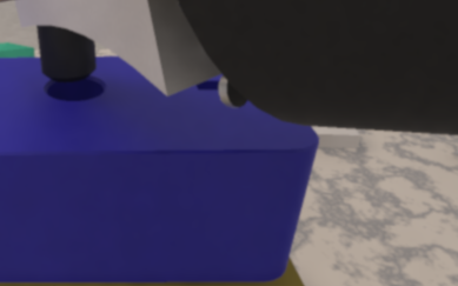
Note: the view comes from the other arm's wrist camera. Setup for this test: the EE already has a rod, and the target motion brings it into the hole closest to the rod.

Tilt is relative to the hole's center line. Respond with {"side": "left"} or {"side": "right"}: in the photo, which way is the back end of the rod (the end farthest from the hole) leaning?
{"side": "left"}
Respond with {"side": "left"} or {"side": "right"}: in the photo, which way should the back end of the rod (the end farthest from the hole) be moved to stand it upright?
{"side": "right"}
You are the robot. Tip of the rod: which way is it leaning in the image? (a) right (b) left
a
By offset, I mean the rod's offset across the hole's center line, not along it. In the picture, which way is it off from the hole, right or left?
left
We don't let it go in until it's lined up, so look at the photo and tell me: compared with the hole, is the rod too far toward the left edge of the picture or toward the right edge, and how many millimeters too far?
Toward the left edge, 1.5 mm
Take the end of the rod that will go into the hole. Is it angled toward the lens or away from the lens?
Toward the lens
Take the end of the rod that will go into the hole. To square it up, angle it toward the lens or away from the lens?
Away from the lens
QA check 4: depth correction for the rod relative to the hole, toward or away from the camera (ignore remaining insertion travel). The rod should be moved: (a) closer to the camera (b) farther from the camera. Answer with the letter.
a
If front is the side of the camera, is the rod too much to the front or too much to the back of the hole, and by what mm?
Too much to the back, 2.0 mm.
